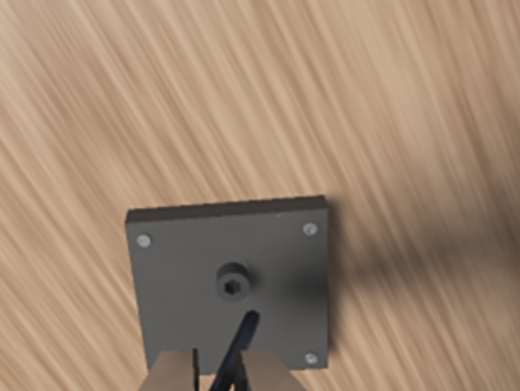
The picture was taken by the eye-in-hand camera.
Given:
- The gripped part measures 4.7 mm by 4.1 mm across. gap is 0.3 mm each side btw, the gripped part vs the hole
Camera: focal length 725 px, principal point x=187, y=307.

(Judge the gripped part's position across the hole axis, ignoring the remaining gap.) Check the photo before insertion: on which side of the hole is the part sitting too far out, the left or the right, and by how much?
The right, 5.5 mm
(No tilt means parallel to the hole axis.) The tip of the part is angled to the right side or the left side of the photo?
It is angled to the right side.
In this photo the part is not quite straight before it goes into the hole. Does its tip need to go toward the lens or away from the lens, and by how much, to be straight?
Toward the lens, 9°
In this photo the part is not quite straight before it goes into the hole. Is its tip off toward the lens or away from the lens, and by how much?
Away from the lens, 9°
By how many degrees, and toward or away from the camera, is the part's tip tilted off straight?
9 degrees, away from the camera.
